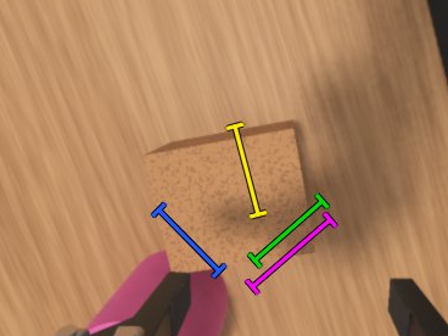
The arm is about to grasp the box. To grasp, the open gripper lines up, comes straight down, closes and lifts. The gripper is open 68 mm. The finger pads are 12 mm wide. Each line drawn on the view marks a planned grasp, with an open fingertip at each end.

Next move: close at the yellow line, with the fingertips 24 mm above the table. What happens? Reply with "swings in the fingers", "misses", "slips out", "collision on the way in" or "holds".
collision on the way in
